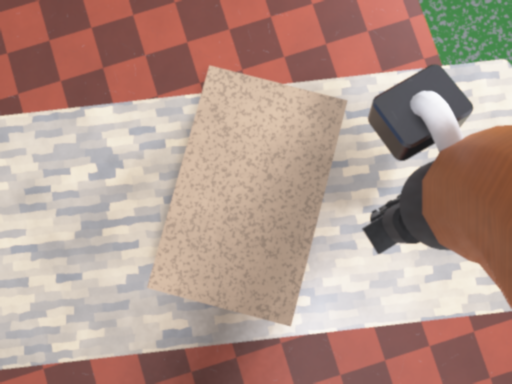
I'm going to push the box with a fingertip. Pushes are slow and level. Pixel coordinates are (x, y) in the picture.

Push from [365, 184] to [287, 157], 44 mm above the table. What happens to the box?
It slides, and turns counterclockwise by about 25° (seen from above).
